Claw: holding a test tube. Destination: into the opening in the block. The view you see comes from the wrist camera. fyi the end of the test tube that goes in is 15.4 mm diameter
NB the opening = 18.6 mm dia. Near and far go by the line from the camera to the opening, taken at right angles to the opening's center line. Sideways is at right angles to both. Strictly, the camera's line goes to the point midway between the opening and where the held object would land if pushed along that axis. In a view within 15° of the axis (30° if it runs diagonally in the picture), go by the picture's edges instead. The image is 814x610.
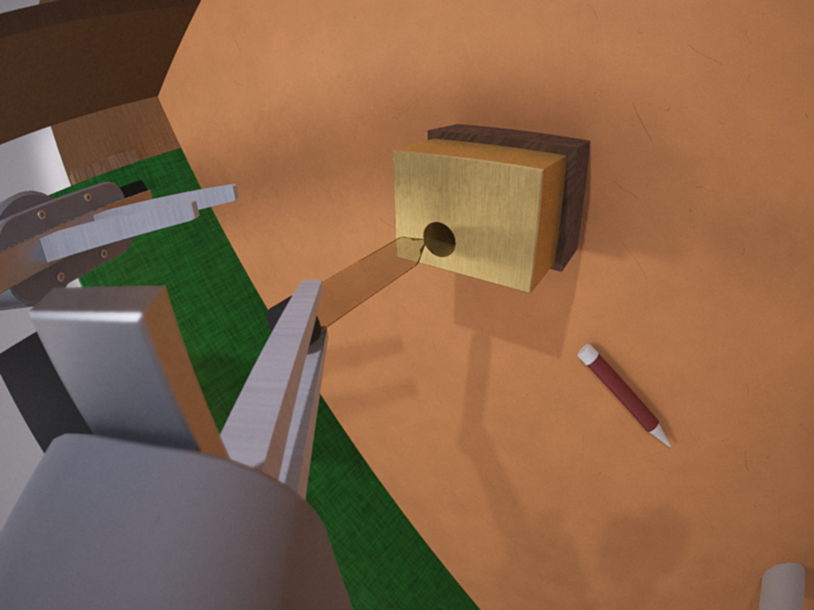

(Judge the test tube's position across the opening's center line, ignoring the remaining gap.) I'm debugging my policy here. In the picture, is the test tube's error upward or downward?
Upward
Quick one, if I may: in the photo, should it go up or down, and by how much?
Down, 3.3 mm
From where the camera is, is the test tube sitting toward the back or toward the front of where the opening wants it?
back
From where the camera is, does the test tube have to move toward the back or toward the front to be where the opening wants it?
front
